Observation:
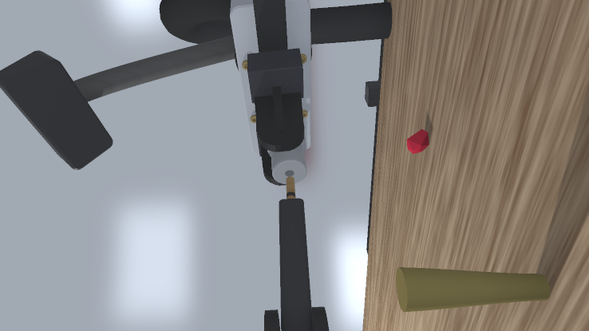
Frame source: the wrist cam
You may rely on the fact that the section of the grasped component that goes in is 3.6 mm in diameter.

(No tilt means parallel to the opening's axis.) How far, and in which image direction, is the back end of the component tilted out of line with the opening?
3° to the left
